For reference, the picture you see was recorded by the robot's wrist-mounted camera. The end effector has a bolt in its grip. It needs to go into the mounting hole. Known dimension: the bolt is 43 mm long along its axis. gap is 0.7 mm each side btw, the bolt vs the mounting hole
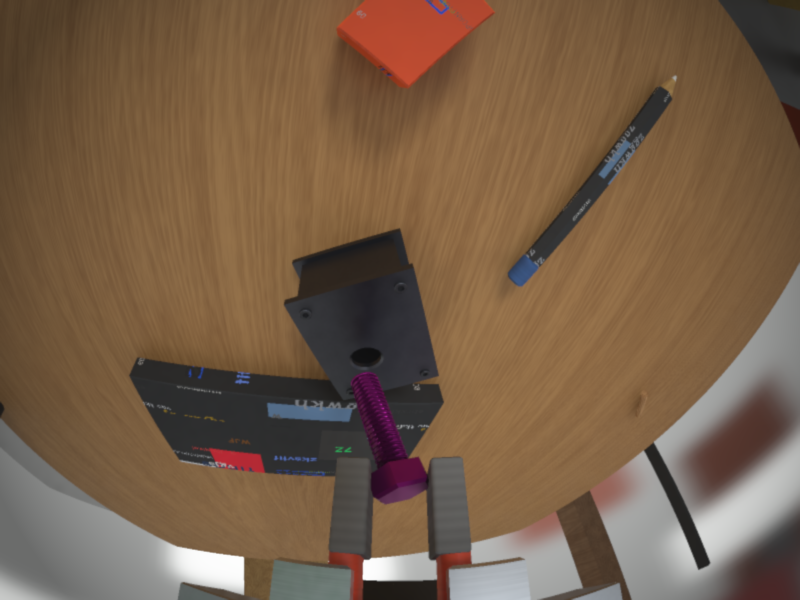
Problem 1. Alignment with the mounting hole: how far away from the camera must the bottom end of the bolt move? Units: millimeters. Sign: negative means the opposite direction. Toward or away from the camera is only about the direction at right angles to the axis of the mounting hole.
+2.5

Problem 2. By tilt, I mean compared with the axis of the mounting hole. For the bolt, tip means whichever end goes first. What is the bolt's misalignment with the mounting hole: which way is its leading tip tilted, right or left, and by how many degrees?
Left, 10 degrees

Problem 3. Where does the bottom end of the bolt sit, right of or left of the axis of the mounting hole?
Left

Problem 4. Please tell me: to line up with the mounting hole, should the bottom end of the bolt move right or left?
Right

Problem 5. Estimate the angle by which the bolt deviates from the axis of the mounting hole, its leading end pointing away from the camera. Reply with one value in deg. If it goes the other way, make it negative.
0
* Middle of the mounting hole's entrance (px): (366, 359)
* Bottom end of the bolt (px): (364, 380)
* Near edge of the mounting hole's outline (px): (365, 349)
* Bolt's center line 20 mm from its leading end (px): (380, 428)
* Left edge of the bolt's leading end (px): (350, 383)
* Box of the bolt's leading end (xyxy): [350, 371, 377, 388]
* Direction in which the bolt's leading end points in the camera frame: [-0.32, -0.60, 0.73]
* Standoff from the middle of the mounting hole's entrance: 11.8 mm
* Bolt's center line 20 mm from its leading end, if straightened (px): (369, 430)
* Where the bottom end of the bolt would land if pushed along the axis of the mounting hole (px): (361, 355)
